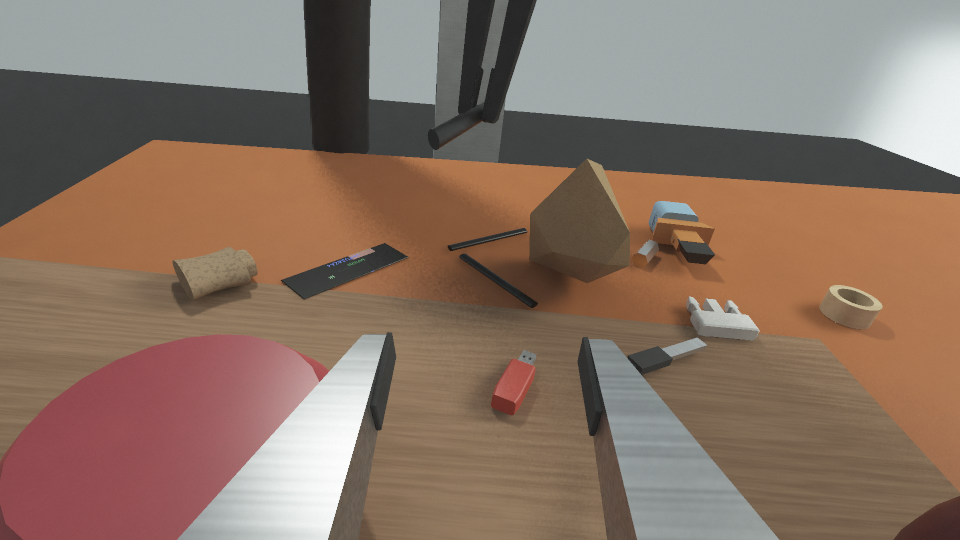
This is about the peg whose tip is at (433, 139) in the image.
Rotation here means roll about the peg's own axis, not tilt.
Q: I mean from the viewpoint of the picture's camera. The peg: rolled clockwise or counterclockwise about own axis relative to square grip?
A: Counterclockwise

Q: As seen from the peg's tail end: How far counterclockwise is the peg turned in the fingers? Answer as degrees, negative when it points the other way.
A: -20

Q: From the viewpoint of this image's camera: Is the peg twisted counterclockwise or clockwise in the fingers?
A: Counterclockwise

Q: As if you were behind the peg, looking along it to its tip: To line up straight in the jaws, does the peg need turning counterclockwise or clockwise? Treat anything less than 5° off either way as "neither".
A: Counterclockwise
